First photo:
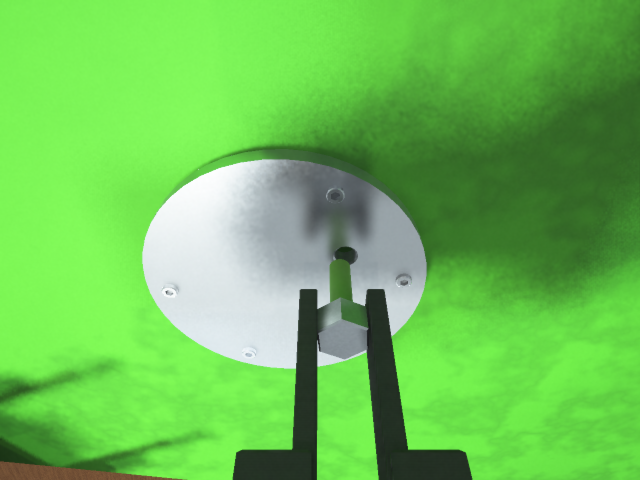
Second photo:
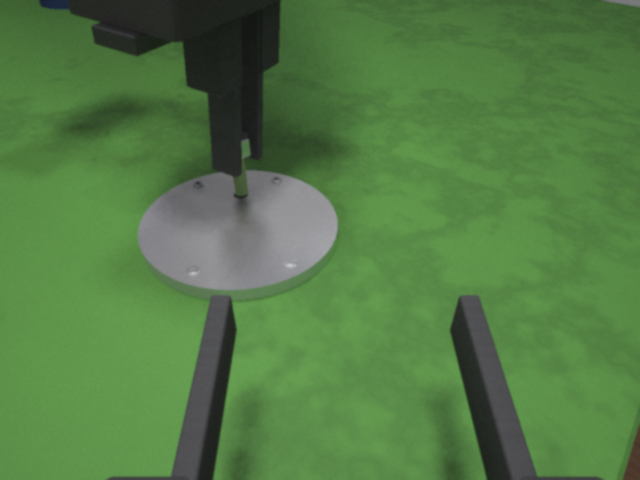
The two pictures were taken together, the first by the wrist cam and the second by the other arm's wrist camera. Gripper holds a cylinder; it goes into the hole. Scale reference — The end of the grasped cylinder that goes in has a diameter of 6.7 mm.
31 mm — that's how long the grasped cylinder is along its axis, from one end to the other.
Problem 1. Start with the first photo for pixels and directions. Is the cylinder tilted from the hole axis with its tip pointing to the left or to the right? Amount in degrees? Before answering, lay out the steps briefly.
Tip at [339, 267]
30 mm back along its center line: [343, 337]
If it were straight, that would be at [343, 342]
The difference has a component of 0.1 px to the right
At about 3.75 px/mm, that's 0.1 / 3.75 = 0.0 mm
Its rear end leans asin(0.0 / 30) = 0° that way
Answer: 0 degrees
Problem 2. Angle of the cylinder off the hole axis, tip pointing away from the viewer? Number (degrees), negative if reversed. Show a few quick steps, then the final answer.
If it were straight, the cylinder would be seen about 42° from end-on
It's seen about 38° from end-on
Its rear end leans 42 - 38 = 4° toward the viewer, so its tip points away from the viewer
Answer: 4
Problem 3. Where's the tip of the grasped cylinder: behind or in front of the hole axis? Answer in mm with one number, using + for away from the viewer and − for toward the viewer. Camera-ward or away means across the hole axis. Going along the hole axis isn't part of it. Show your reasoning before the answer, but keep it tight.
The first photo: tip at [339, 267], hole at [345, 256]
The second photo: tip at [241, 192], hole at [240, 194]
Let g be the gap along the axis, d the offset away from the first photo's camera, and s the offset to the right in the first photo
s ≈ -2.0 mm
In the first photo it looks 3.5 mm out along the axis: 0.65 g + 0.76 d + 0.01 s = 3.5
In the second photo it looks 0.8 mm out along the axis: 0.84 g - 0.29 d + 0.47 s = 0.8
Solving: g = 2.8 mm, d = 2.2 mm
Answer: 2.2
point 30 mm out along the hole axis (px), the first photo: [350, 328]
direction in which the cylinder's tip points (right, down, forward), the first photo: [0.01, -0.57, 0.82]
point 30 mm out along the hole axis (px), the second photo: [236, 142]
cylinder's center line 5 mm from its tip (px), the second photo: [240, 184]
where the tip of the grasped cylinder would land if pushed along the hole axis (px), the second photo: [242, 196]
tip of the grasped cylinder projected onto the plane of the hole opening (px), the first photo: [339, 261]
